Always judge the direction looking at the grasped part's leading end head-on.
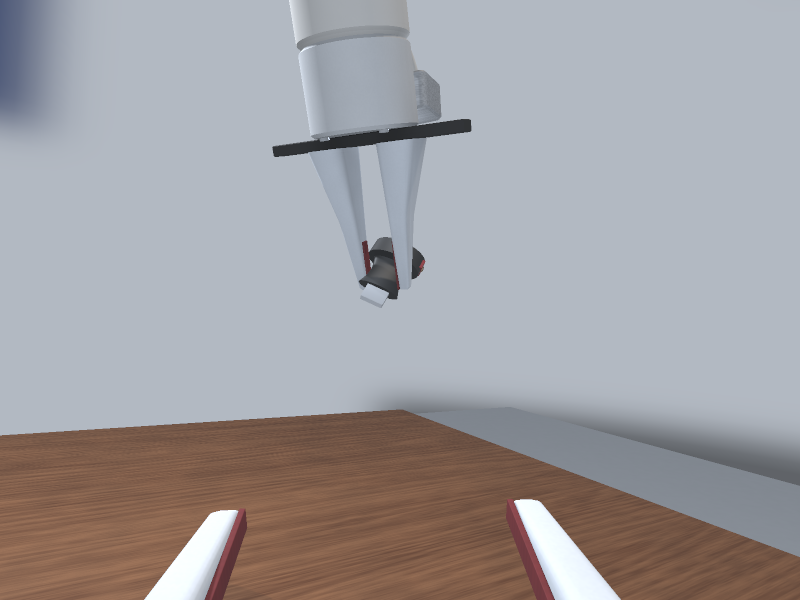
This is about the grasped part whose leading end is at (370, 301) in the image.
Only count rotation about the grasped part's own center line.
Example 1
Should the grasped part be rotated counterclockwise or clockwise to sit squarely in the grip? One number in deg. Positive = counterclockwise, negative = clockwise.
30.5
